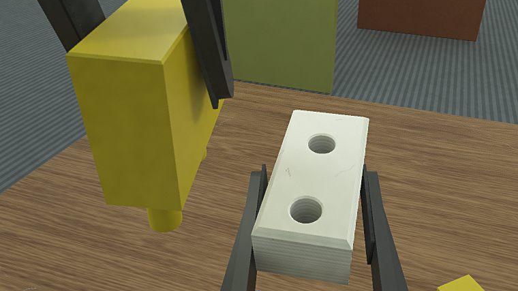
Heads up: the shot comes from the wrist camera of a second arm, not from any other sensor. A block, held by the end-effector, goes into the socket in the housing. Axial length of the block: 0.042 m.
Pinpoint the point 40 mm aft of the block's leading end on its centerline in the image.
[160, 21]
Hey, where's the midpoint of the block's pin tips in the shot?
[181, 186]
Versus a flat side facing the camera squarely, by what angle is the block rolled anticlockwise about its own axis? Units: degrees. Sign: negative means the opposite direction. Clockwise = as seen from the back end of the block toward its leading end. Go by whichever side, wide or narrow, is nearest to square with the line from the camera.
-20
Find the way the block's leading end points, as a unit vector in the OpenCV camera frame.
[-0.08, 0.79, 0.61]
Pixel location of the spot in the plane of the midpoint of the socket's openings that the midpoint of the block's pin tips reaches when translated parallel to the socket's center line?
[182, 191]
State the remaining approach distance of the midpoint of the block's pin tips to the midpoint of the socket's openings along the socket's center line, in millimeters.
1.9 mm
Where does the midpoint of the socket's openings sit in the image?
[314, 173]
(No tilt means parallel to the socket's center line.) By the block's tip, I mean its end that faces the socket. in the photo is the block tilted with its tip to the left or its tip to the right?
left
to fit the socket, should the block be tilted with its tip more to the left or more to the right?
right
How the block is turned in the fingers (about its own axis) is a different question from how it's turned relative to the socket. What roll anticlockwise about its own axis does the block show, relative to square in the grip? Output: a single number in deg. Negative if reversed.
-7
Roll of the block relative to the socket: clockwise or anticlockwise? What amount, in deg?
anticlockwise, 8 degrees
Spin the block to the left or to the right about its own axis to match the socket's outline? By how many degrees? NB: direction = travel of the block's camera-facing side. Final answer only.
left, 8 degrees
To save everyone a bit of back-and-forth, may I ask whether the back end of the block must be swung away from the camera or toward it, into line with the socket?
Toward
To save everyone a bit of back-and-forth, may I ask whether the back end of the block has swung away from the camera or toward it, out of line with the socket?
Away
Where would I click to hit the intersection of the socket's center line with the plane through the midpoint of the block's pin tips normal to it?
[314, 168]
